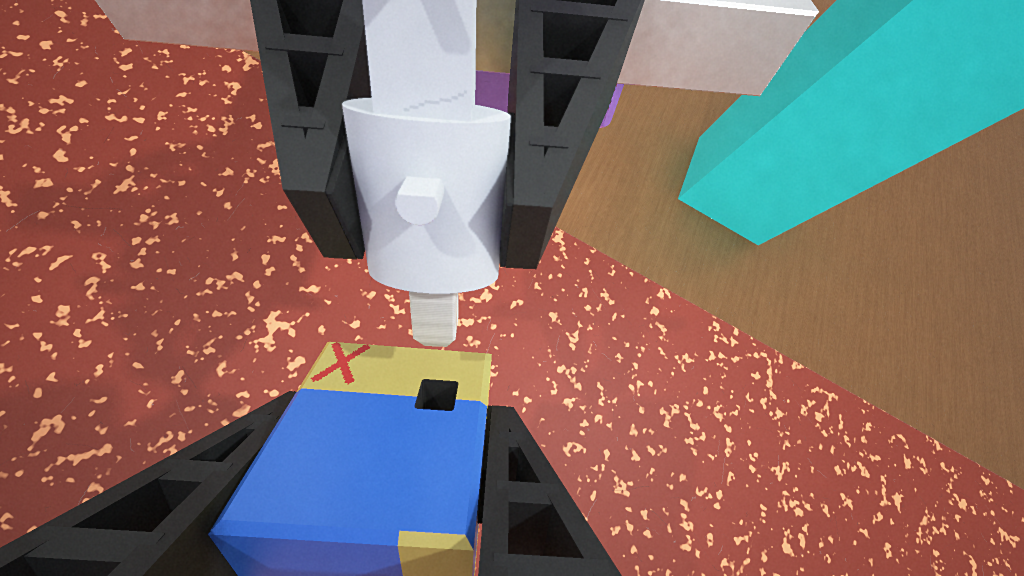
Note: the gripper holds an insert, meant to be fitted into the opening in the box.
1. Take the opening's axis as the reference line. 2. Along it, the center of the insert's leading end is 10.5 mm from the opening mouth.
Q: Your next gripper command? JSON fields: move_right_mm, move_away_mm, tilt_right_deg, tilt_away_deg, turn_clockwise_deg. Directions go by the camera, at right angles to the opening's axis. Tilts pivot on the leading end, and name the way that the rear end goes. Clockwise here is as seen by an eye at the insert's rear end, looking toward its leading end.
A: {"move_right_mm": -0.3, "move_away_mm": -1.7, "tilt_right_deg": 0, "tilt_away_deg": 3, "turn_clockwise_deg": 3}
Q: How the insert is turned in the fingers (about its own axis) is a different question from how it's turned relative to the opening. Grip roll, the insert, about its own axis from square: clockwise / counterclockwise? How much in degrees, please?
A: 0 degrees
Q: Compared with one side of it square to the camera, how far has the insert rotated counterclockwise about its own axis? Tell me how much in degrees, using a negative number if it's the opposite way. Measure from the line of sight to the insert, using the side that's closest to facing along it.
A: -9
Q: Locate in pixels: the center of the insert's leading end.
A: (437, 338)
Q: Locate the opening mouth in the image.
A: (437, 394)
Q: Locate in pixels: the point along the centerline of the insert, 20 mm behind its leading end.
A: (432, 217)
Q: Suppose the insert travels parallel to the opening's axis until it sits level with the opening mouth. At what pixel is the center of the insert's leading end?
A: (438, 386)
